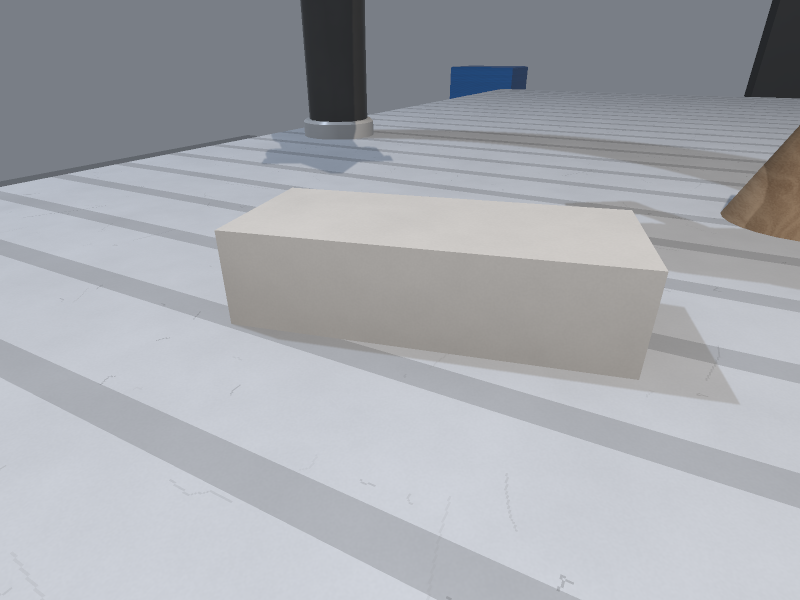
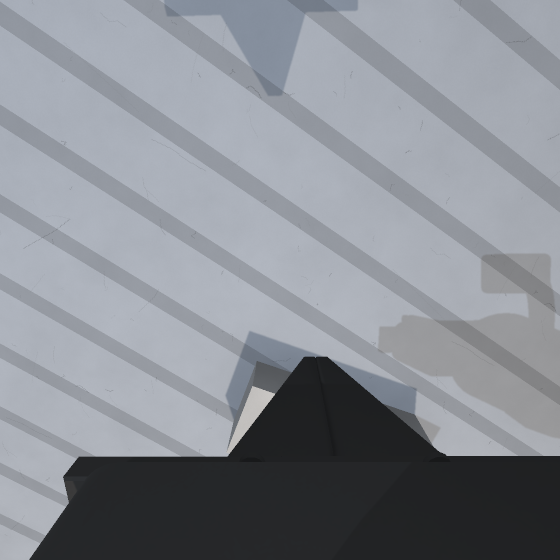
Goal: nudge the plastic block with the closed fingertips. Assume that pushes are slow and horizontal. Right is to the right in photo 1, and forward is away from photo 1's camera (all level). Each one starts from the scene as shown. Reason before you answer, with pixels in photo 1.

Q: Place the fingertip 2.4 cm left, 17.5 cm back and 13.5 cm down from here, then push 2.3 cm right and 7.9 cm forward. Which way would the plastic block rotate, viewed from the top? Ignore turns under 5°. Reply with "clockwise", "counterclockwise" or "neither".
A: Center of mass: (434, 266)
Path: (256, 333) to (348, 248)
Looking along the push, its line passes 4.7 cm left of the center of mass.
Pushing on the left turns it clockwise.
Answer: clockwise

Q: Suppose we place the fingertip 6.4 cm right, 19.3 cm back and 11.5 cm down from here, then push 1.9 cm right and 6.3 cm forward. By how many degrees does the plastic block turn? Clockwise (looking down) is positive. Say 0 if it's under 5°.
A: Center of mass: (434, 266)
Path: (543, 305) to (550, 232)
Looking along the push, its line passes 4.3 cm right of the center of mass.
Pushing on the right turns it counterclockwise.
Answer: -30

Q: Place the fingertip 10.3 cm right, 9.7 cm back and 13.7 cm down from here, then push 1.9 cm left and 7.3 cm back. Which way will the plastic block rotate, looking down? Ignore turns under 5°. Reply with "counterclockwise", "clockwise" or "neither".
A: Center of mass: (434, 266)
Path: (565, 252) to (575, 330)
Looking along the push, its line passes 5.4 cm left of the center of mass.
Pushing on the left turns it clockwise.
Answer: clockwise
